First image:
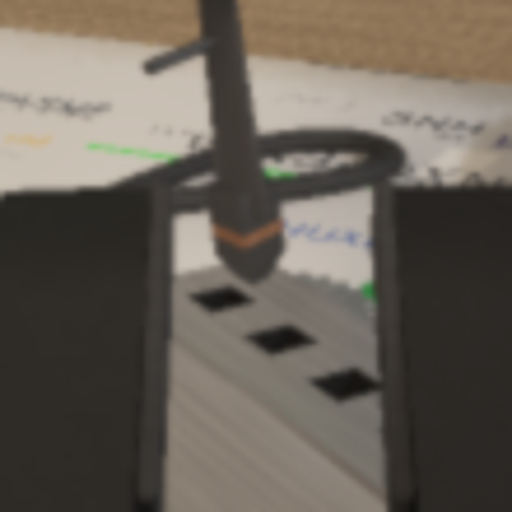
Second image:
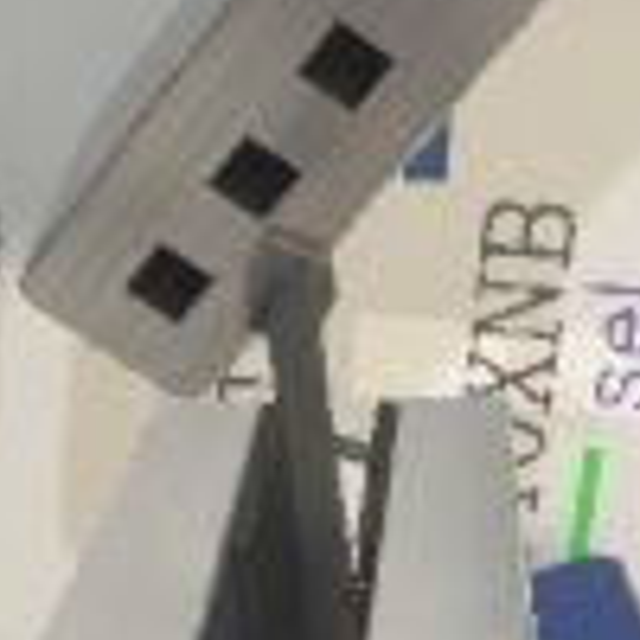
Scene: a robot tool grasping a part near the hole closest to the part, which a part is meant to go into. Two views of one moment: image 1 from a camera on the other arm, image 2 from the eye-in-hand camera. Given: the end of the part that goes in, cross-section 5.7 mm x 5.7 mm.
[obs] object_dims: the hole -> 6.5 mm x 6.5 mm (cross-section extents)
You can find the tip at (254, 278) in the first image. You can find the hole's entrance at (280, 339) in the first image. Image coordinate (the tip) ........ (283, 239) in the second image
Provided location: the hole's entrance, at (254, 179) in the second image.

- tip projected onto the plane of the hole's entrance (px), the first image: (255, 348)
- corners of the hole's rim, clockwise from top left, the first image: (242, 335), (290, 323), (319, 343), (270, 355)
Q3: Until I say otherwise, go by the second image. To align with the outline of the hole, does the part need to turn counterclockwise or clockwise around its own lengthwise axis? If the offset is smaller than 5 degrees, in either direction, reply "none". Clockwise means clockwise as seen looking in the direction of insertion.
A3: clockwise
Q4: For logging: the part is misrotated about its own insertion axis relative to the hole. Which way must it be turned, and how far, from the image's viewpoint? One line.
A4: clockwise 11 degrees
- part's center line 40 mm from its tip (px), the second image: (318, 525)
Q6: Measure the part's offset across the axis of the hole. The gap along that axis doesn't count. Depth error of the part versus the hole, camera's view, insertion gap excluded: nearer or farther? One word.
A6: farther
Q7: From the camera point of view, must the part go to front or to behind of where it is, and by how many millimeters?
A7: To front, 1 mm
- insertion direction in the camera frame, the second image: [0.03, -0.47, 0.88]
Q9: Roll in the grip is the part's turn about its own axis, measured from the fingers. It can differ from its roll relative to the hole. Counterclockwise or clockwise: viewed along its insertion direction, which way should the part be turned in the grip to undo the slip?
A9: It should be turned counterclockwise in the grip.
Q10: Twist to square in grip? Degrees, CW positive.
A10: -31°
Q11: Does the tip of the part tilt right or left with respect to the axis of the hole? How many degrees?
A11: left, 8 degrees
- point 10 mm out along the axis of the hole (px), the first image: (279, 258)
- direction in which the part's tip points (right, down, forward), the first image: [0.12, 0.92, 0.38]
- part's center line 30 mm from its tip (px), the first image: (221, 31)
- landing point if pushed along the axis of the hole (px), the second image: (291, 196)
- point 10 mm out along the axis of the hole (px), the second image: (243, 228)
